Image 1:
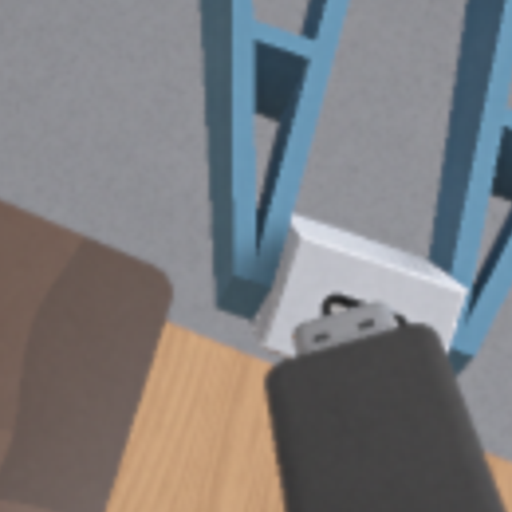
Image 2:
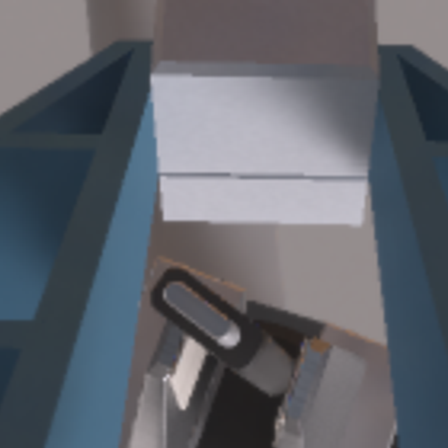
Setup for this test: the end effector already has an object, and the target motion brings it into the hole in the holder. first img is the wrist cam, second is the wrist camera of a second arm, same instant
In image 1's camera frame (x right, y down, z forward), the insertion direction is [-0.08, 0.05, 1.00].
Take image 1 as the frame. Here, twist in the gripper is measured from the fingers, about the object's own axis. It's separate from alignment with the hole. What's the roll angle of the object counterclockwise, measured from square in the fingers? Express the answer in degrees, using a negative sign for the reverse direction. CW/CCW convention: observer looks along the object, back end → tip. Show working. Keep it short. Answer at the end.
Across its tip, its midline runs from (293,337) to (391,309)
Square in the fingers, that would run from (291,325) to (392,321)
So it's rolled about 15° counterclockwise
Answer: 15
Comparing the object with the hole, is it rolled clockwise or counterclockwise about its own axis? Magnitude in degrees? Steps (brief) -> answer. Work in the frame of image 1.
Across its tip, its midline runs from (293,337) to (391,309)
Matched to the hole, that would run from (294,309) to (389,337)
So it's rolled about 36° counterclockwise
Answer: counterclockwise, 36 degrees
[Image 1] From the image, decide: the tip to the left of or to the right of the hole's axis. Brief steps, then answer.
Tip at (342,323), hole at (364,319)
Gap along the axis ≈ 25.7 mm
Pushed straight in, it lands at (307,277)
Its miss has a component of 57.5 px left
Scale that way ≈ 10.32 px/mm
Offset = 57.5 / 10.32 = 5.6 mm
Answer: left
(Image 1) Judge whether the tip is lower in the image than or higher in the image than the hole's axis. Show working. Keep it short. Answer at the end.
Tip at (342,323), hole at (364,319)
Gap along the axis ≈ 25.7 mm
Pushed straight in, it lands at (307,277)
Its miss has a component of 42.7 px toward the top of the picture
Scale that way ≈ 10.49 px/mm
Offset = 42.7 / 10.49 = 4.1 mm
Answer: higher
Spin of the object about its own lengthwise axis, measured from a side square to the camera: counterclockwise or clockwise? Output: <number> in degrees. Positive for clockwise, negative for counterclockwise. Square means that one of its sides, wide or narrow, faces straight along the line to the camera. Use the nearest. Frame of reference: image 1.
-1
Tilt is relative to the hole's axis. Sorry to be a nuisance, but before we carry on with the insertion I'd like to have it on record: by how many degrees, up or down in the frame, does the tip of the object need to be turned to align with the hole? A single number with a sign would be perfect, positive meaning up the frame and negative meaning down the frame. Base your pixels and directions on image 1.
-19°
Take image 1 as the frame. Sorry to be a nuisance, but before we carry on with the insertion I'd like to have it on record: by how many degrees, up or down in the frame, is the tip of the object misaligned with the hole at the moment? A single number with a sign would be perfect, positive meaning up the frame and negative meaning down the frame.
+19°
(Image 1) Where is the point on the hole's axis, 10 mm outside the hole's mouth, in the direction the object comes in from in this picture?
(380,338)
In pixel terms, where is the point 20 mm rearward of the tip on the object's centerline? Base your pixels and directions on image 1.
(381,468)
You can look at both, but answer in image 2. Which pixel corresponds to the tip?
(197,310)
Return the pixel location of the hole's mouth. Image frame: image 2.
(263,166)
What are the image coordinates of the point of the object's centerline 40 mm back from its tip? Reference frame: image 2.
(244,349)
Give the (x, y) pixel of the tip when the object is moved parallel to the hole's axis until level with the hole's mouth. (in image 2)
(189,184)
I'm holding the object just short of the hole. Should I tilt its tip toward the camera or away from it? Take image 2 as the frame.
Away from the camera.
